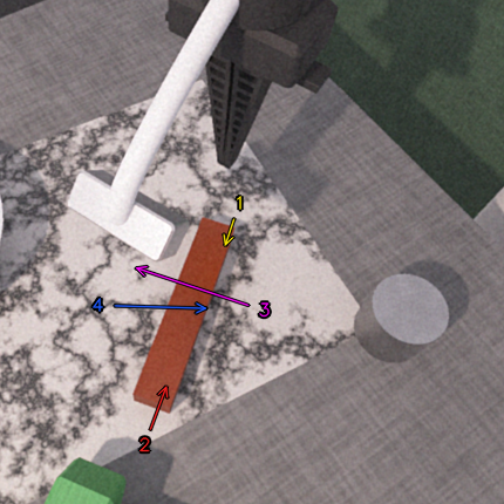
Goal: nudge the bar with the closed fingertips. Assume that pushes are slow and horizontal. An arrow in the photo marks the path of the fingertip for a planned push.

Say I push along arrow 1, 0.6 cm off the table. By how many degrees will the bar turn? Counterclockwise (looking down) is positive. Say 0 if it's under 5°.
0
